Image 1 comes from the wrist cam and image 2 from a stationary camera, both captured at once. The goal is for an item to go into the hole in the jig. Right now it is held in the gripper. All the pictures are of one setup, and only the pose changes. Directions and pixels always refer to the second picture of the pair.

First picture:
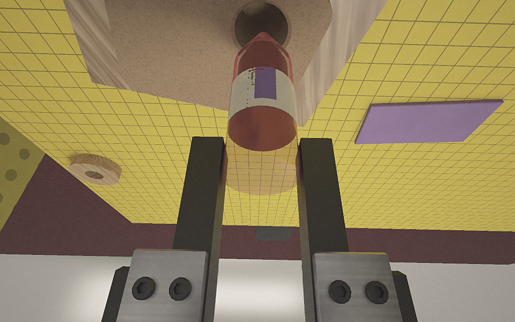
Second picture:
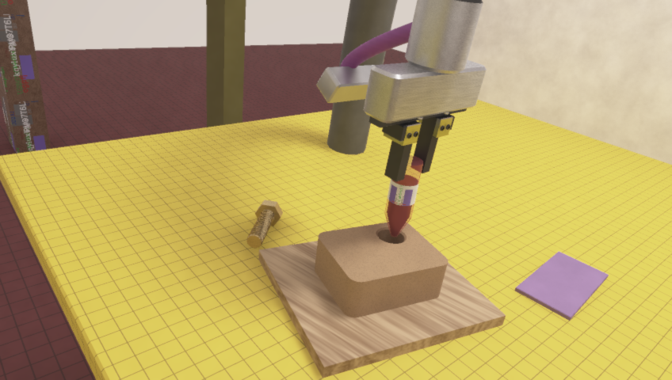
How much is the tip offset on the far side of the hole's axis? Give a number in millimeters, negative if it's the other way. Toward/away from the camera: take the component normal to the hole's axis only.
-0.4

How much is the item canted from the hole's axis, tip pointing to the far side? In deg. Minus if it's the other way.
0
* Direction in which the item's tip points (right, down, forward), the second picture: [-0.11, 0.89, 0.44]

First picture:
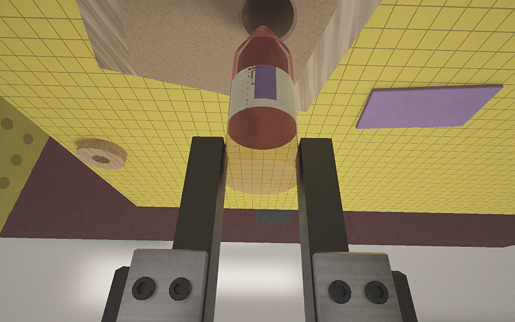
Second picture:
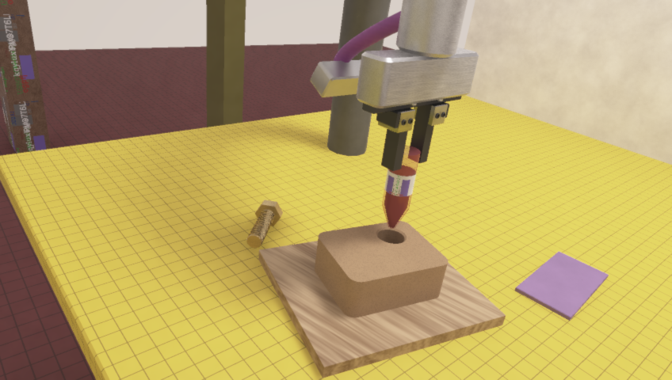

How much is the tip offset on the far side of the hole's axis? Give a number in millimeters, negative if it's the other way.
-1.6

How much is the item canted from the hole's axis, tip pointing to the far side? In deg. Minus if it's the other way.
0
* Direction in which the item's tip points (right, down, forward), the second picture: [-0.11, 0.89, 0.43]

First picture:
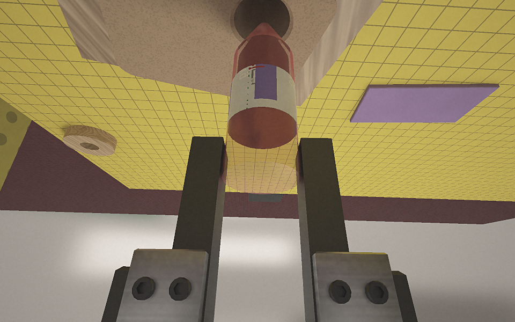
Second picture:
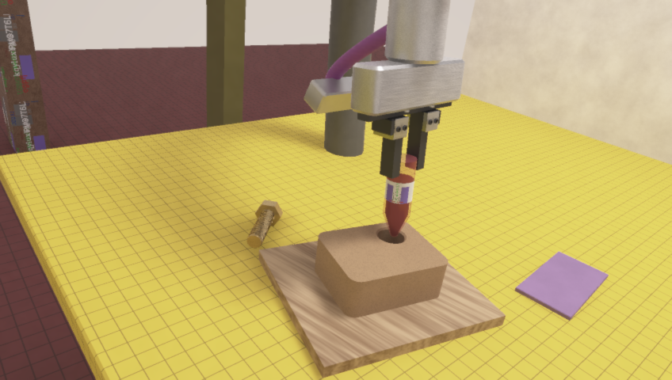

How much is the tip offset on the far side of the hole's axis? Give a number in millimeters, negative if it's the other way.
-0.2

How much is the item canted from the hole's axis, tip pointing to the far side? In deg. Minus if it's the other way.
-3
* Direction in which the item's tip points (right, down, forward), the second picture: [-0.05, 0.92, 0.39]

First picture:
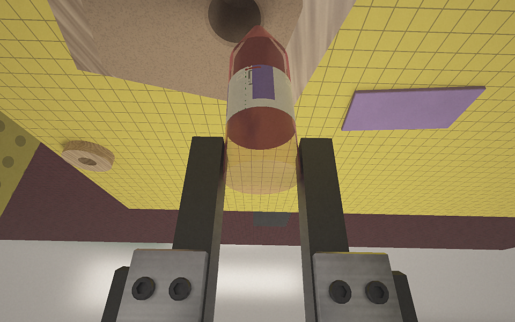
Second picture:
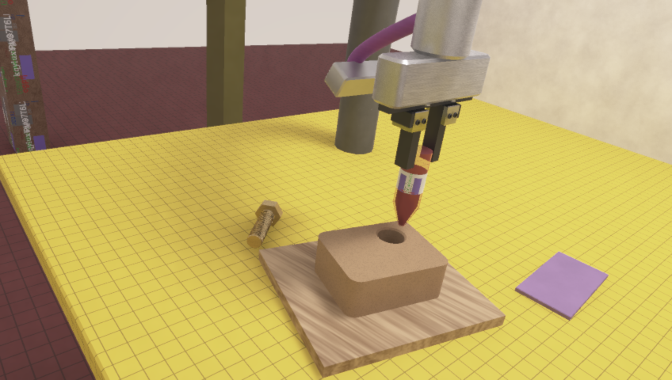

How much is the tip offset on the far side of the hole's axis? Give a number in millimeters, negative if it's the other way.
+9.1

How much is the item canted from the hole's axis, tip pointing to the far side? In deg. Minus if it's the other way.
-2
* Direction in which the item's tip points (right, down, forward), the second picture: [-0.14, 0.90, 0.42]

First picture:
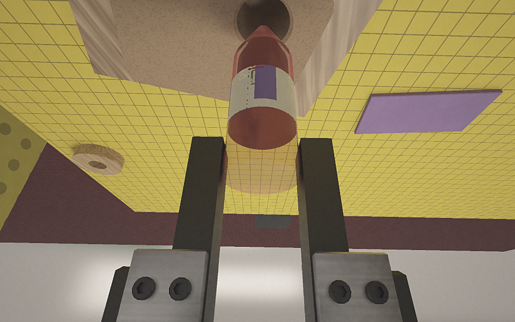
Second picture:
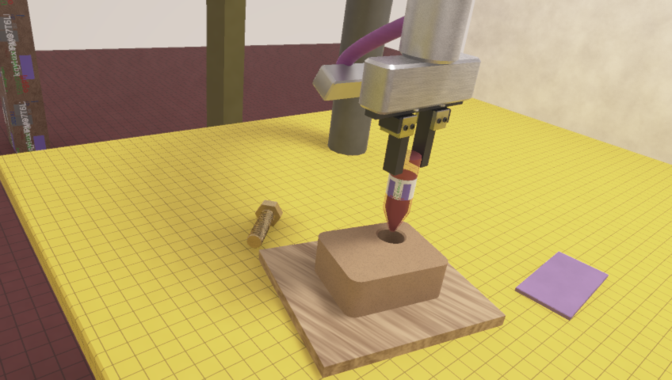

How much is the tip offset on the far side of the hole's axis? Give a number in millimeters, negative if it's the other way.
+0.2

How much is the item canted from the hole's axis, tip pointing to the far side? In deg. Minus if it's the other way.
0
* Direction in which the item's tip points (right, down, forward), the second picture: [-0.12, 0.89, 0.45]
